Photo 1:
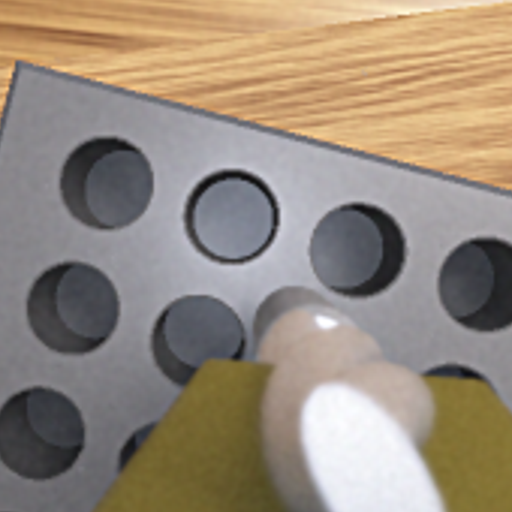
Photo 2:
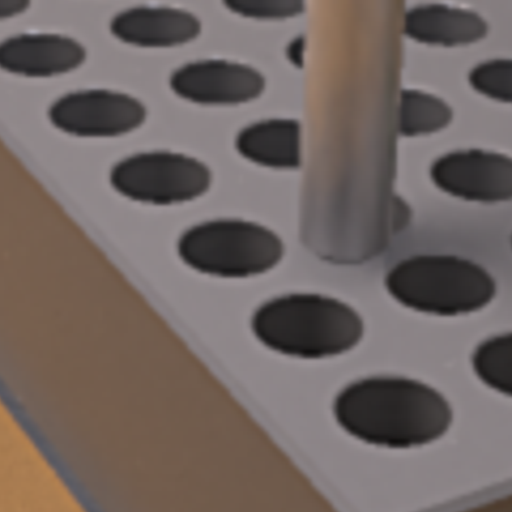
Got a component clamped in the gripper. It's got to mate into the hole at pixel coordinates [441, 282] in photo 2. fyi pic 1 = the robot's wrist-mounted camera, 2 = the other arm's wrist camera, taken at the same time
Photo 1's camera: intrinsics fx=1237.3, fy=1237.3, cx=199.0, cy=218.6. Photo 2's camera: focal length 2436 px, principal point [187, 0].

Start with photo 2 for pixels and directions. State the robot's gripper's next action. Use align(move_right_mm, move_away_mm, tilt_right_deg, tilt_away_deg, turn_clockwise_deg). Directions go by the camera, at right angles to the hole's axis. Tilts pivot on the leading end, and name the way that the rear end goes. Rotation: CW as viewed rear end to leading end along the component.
align(11.7, -6.9, 0, 0, 0)
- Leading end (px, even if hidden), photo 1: [294, 326]
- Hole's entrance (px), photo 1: [197, 343]
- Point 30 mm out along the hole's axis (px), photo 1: [187, 366]
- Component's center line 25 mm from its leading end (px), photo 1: [302, 342]
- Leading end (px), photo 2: [344, 242]
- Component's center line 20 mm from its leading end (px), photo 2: [351, 97]
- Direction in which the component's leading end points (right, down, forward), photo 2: [-0.01, 0.89, 0.46]
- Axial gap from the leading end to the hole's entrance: 0.2 mm
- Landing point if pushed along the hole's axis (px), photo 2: [344, 243]
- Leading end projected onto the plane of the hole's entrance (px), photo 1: [294, 326]
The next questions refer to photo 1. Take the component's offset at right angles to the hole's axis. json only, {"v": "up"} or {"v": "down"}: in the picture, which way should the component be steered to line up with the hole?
{"v": "down"}
